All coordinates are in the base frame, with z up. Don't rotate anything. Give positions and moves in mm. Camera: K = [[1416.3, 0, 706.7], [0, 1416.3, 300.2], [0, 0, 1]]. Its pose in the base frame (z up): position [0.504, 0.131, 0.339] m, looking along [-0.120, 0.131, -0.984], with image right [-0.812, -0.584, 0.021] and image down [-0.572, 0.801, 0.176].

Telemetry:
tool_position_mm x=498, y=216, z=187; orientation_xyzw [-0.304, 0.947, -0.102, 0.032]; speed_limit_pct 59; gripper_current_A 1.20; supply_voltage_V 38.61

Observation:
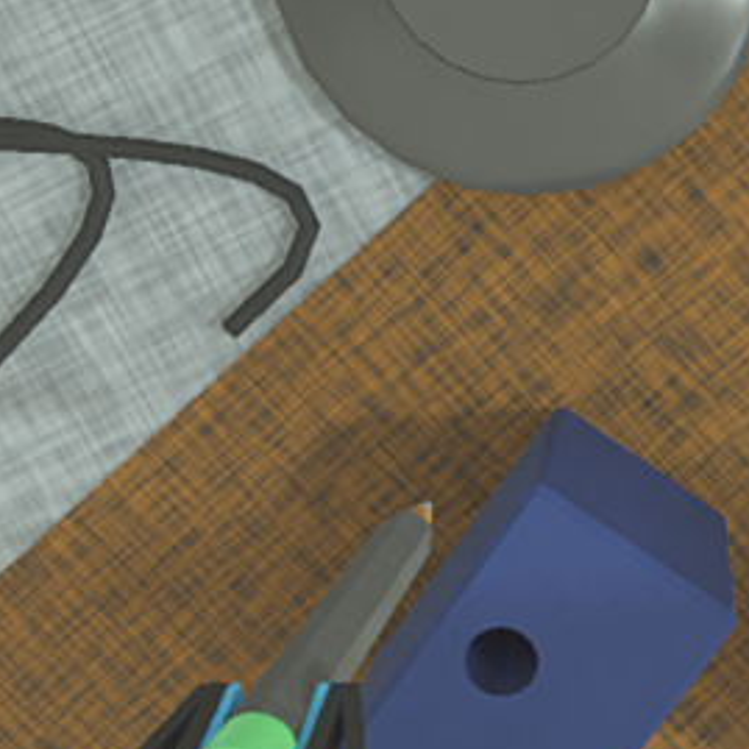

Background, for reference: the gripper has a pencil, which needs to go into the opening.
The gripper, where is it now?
x=498, y=216, z=187
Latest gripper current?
1.20 A
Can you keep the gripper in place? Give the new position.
x=498, y=216, z=187
